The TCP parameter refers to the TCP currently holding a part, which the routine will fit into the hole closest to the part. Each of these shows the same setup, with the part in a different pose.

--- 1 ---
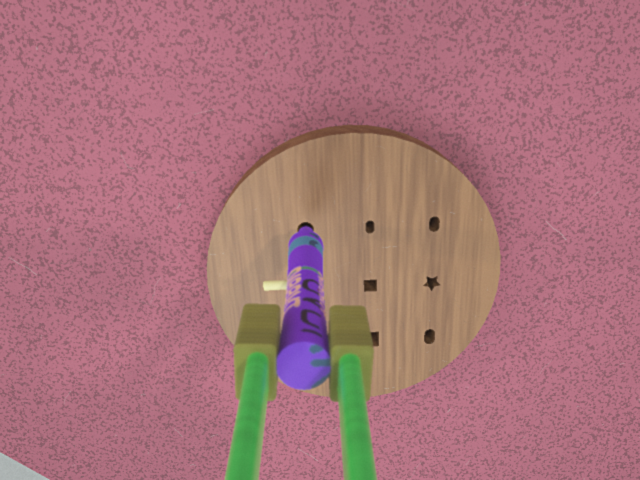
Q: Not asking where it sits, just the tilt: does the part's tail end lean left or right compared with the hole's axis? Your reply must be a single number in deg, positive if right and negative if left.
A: +0.1
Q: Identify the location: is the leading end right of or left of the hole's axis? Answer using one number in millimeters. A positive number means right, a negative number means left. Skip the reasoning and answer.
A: +0.2
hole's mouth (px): (305, 229)
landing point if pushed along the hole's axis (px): (306, 222)
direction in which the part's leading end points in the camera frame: [-0.02, -0.34, 0.94]

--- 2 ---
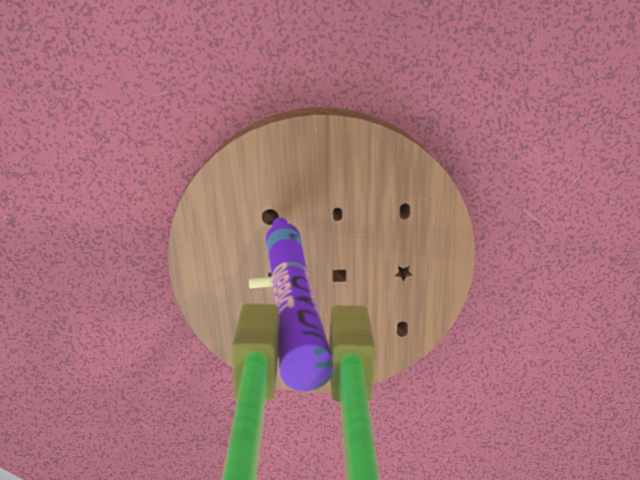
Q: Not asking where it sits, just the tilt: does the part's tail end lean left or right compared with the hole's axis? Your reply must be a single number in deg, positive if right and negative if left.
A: +6.8
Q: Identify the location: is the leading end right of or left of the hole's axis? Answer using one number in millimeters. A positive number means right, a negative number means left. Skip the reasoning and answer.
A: +3.9
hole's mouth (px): (270, 217)
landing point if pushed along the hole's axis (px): (281, 218)
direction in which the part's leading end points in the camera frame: [-0.13, -0.39, 0.91]

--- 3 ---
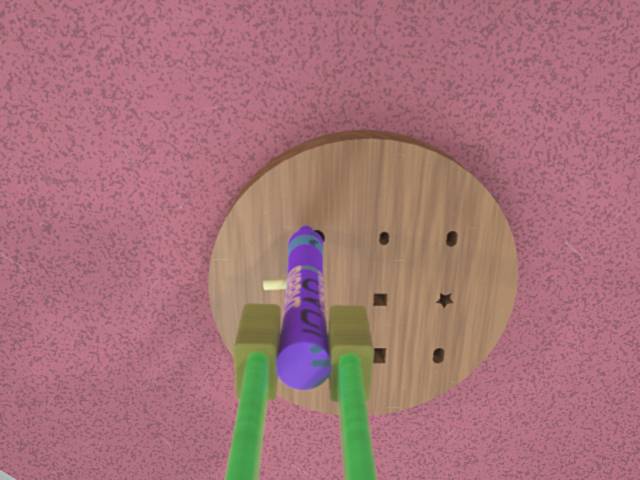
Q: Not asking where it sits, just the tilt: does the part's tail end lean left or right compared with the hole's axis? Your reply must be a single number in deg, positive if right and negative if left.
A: +0.1
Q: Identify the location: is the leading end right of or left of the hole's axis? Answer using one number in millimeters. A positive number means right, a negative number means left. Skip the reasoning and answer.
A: -3.6
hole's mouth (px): (316, 238)
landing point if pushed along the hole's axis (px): (305, 232)
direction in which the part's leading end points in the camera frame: [-0.02, -0.35, 0.94]

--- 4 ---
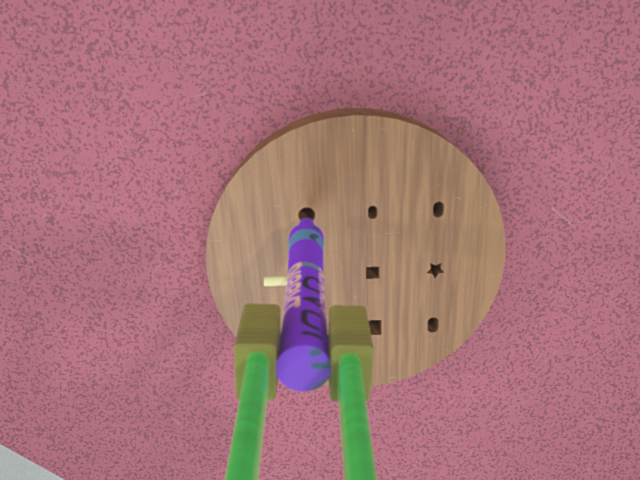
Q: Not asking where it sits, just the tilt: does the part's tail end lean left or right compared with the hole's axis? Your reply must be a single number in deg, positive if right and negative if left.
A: 0.0
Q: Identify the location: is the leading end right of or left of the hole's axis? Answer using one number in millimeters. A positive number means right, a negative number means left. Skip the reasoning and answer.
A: 0.0
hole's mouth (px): (306, 215)
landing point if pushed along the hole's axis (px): (306, 215)
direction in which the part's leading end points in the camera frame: [-0.02, -0.39, 0.92]

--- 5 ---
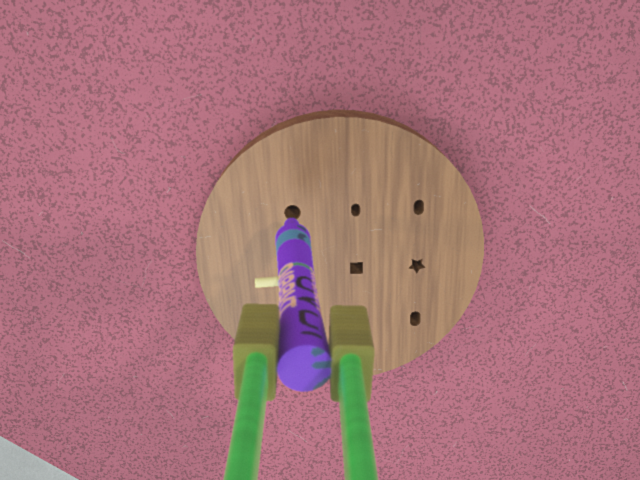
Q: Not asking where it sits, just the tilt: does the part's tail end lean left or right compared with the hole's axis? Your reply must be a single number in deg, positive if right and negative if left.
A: +3.9
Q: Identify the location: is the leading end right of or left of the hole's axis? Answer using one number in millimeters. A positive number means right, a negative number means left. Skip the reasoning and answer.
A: +0.1
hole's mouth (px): (292, 212)
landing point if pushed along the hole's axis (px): (293, 207)
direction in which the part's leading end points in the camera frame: [-0.08, -0.39, 0.92]

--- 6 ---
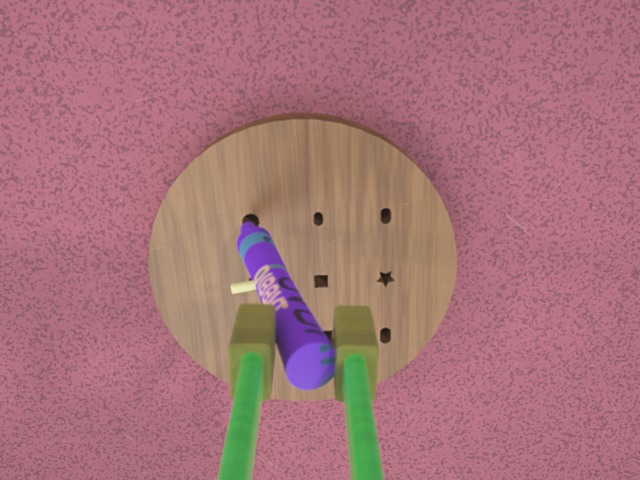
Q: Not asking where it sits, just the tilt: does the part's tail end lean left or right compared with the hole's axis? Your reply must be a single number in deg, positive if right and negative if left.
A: +15.1
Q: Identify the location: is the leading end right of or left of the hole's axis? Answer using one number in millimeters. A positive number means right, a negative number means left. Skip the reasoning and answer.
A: -0.2
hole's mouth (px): (250, 222)
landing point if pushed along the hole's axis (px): (250, 222)
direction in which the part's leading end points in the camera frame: [-0.28, -0.37, 0.89]

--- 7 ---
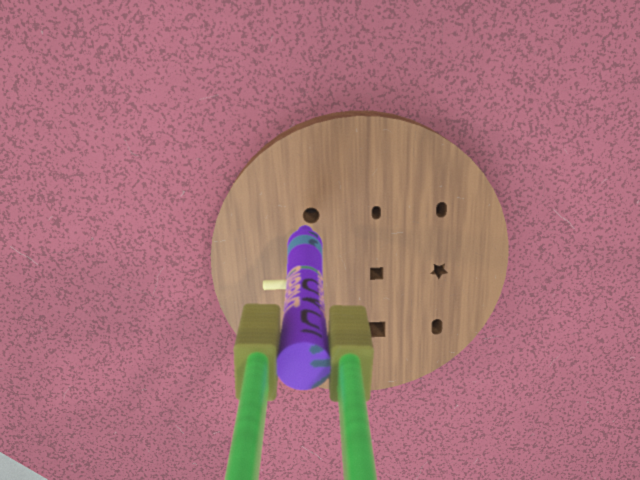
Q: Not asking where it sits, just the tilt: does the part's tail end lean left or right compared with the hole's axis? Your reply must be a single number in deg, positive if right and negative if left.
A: +0.3
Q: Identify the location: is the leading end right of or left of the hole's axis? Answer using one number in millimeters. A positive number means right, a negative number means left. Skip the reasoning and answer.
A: -2.1
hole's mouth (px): (311, 215)
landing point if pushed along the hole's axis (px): (305, 221)
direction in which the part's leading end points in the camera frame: [-0.02, -0.35, 0.94]
